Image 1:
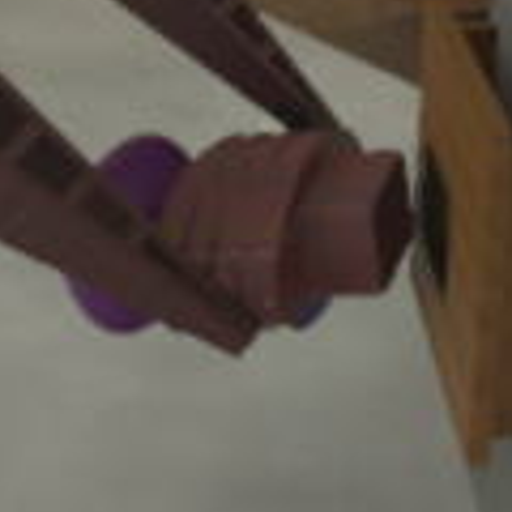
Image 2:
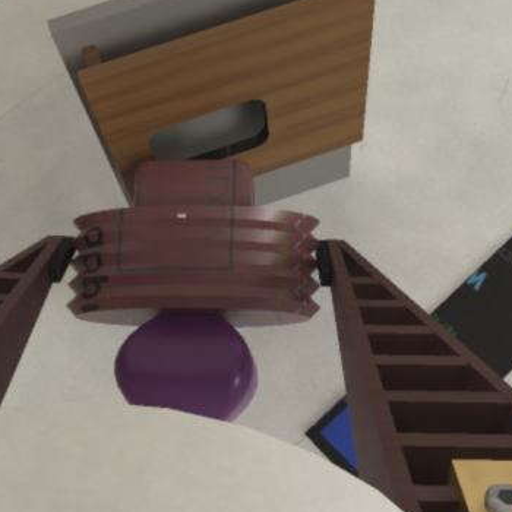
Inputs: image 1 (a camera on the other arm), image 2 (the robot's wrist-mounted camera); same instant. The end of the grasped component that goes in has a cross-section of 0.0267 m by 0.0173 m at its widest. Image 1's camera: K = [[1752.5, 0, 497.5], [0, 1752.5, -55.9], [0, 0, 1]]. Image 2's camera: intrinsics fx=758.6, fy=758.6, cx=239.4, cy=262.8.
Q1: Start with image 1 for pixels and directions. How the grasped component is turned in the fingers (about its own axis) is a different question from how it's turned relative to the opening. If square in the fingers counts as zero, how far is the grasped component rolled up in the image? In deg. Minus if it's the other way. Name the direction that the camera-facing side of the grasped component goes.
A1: 4
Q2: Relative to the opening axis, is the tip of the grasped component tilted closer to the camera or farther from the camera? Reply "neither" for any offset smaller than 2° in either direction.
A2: closer
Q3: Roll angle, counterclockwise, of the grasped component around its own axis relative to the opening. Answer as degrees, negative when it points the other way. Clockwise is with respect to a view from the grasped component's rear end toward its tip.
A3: 1
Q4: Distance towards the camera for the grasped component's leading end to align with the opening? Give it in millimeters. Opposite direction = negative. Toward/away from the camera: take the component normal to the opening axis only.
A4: 6.5
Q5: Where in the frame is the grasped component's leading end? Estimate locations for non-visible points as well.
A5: [394, 220]
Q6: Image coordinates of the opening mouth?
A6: [435, 218]
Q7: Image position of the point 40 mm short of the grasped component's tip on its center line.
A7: [174, 229]
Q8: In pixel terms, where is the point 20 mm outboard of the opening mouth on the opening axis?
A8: [316, 220]
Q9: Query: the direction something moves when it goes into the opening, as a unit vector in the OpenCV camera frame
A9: [0.98, 0.01, 0.20]
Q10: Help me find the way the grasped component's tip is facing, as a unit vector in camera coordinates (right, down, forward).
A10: [0.98, -0.07, -0.19]
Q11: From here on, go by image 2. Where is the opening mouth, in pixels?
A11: [210, 139]
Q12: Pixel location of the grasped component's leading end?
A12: [196, 173]
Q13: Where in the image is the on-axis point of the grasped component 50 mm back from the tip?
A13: [189, 386]
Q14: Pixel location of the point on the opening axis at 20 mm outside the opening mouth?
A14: [237, 207]
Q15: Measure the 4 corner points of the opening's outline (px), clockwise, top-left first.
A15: [145, 134], [265, 95], [270, 143], [161, 179]
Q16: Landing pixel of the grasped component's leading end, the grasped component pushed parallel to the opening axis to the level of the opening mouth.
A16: [189, 153]
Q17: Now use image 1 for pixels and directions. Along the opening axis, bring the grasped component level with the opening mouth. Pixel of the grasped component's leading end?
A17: [429, 219]
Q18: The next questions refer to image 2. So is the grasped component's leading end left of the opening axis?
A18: yes
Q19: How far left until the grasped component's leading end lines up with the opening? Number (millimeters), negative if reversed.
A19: -6.0
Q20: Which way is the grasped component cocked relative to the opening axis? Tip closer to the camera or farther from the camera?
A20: closer
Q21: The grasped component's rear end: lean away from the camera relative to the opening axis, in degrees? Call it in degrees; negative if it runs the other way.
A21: 10
